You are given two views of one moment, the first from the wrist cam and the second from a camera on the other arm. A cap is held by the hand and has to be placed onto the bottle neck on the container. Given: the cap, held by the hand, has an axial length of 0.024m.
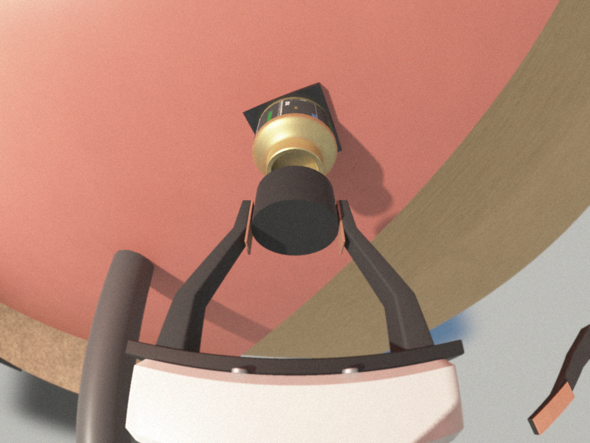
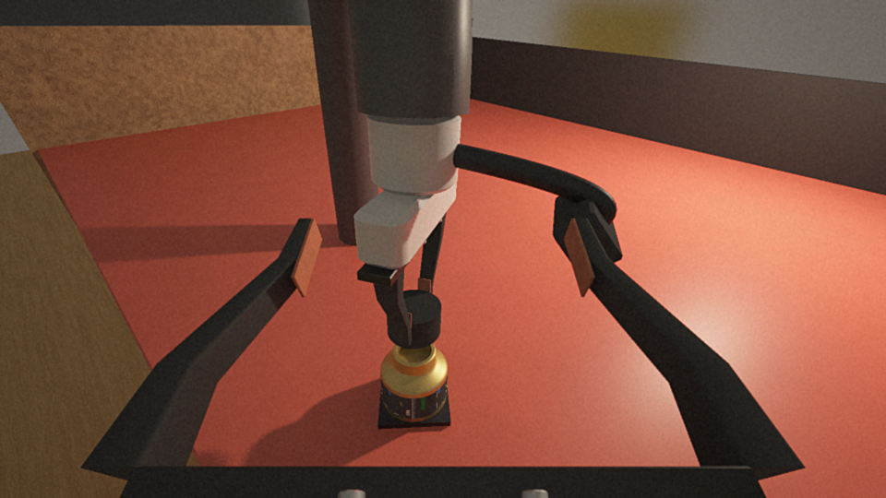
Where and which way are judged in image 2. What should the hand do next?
It's lined up and straight, so push it straight on.
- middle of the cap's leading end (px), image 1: (295, 196)
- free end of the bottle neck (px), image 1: (294, 172)
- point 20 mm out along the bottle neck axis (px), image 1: (294, 195)
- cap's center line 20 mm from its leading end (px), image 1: (294, 225)
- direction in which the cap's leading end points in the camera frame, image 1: [0.00, -0.75, 0.66]
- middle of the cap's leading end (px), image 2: (414, 330)
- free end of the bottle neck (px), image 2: (414, 349)
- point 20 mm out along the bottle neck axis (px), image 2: (414, 330)
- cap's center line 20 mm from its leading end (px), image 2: (414, 309)
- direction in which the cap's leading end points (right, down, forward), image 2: [-0.04, 0.87, 0.49]
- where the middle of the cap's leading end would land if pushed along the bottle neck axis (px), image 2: (414, 349)
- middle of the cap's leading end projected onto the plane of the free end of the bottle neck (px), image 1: (295, 172)
